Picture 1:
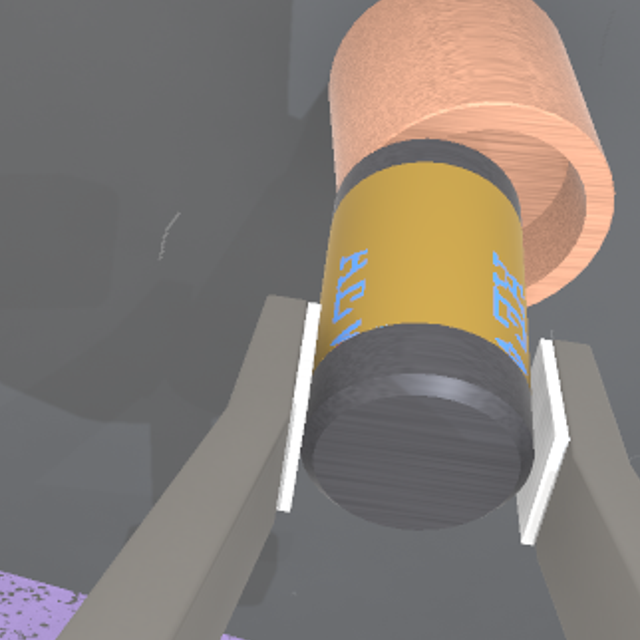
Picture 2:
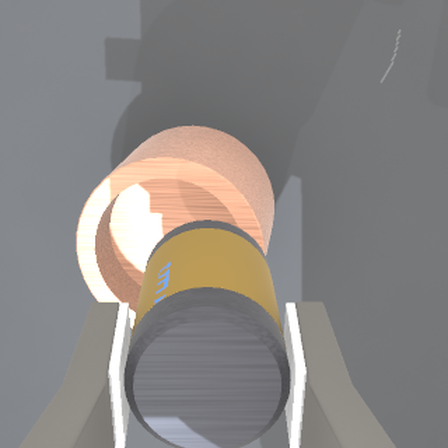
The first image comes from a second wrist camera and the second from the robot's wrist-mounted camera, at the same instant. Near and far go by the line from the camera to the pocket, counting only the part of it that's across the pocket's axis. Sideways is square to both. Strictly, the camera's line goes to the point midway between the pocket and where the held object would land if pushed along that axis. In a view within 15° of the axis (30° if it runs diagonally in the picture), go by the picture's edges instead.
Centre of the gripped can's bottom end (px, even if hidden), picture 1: (427, 211)
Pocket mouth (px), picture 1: (478, 221)
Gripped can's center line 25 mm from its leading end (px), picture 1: (423, 304)
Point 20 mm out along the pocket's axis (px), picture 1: (494, 294)
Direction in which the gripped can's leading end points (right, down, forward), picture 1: [0.03, -0.69, 0.72]
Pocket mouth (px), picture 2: (168, 253)
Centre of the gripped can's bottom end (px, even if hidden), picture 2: (207, 278)
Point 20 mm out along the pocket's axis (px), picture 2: (153, 279)
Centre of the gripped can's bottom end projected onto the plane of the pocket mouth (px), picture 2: (209, 272)
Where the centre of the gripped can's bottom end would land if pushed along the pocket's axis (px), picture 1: (424, 195)

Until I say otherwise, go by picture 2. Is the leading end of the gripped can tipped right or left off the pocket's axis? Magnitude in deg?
Left, 7 deg

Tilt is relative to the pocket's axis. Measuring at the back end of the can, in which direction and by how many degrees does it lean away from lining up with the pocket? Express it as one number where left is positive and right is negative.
-7°
